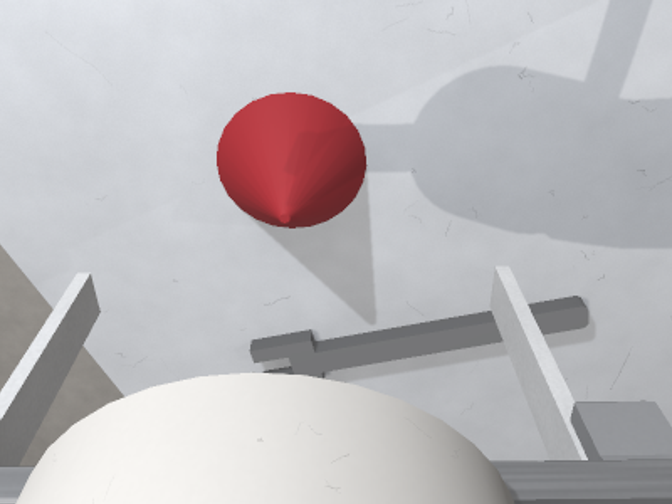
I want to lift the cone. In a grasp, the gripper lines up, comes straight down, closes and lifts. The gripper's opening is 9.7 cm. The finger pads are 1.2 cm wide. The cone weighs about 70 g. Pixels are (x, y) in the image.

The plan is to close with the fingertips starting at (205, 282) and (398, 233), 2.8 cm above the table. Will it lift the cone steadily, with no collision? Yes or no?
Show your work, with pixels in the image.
Way in: clear.
Between the pads: nothing. They close 1.2 cm to the side of it.
Answer: No
